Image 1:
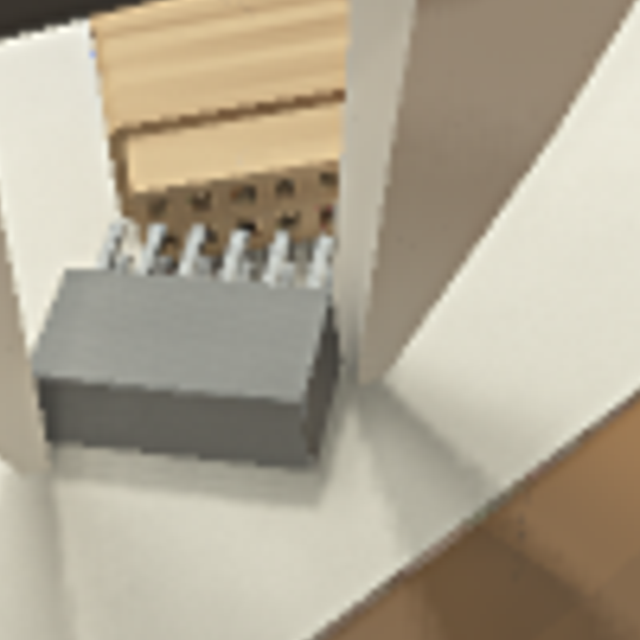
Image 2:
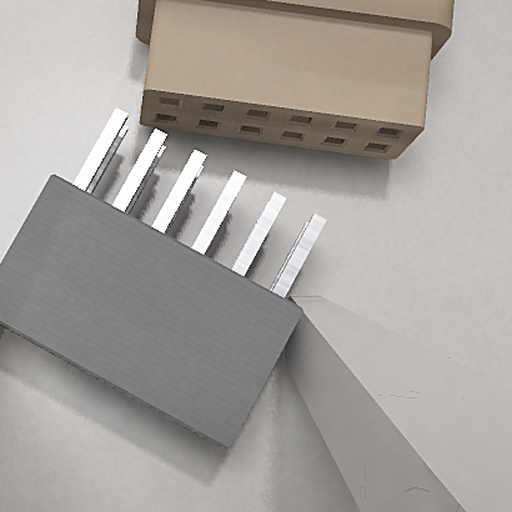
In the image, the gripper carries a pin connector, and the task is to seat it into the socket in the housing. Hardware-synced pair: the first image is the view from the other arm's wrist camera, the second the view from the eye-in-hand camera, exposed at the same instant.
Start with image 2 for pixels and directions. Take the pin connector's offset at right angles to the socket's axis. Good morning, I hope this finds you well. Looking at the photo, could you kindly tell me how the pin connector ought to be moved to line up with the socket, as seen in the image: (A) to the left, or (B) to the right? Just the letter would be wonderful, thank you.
B
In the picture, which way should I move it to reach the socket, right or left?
right
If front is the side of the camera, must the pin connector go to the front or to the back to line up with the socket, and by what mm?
To the back, 0.9 mm.
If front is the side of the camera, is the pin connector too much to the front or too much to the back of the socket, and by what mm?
Too much to the front, 0.9 mm.
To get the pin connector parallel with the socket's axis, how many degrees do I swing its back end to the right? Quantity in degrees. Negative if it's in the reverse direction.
21.4
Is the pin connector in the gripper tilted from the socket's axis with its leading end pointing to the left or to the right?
Right
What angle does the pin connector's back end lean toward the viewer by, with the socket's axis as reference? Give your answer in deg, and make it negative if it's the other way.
-2.2
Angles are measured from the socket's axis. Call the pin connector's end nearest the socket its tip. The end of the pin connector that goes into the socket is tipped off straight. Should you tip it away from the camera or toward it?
away
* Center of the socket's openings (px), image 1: (266, 209)
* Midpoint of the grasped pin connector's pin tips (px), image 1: (224, 248)
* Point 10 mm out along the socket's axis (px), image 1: (279, 260)
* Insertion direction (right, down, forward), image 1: [-0.04, -0.51, 0.86]
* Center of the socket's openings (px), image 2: (275, 126)
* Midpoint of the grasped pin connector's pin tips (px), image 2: (218, 170)
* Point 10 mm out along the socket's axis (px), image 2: (265, 207)
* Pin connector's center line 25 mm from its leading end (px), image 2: (113, 358)
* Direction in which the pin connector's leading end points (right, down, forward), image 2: [0.49, -0.87, 0.08]
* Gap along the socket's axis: 0.0064 m
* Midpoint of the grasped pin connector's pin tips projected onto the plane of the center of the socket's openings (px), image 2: (224, 118)
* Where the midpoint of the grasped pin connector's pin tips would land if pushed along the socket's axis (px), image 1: (217, 216)
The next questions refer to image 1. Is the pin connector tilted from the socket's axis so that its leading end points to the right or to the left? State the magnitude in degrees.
Right, 21.3°
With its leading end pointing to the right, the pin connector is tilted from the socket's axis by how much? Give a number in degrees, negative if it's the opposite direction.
21.3
